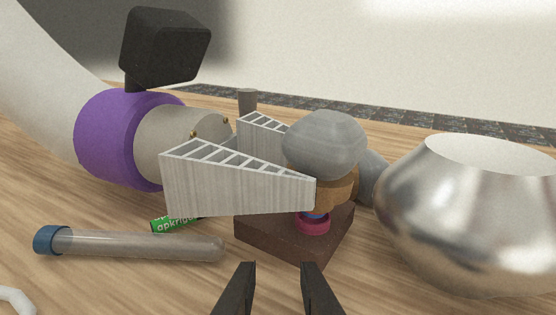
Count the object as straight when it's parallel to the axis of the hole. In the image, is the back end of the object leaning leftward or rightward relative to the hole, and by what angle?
Rightward, 5°
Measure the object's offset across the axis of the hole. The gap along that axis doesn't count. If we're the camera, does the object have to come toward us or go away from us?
away from us
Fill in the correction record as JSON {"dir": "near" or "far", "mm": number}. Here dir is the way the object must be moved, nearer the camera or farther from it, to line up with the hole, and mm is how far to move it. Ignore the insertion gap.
{"dir": "far", "mm": 3}
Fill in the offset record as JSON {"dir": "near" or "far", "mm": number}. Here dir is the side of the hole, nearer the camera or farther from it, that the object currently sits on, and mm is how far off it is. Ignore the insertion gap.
{"dir": "near", "mm": 3}
